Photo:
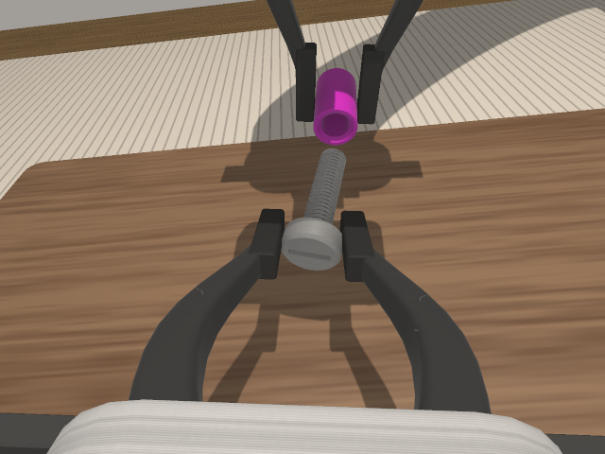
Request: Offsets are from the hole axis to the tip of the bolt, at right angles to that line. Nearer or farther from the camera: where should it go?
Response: nearer
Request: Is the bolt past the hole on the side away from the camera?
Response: Yes
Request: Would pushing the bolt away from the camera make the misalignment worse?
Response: Yes
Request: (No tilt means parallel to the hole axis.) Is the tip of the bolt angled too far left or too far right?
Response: Too far right
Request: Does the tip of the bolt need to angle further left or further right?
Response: Further left
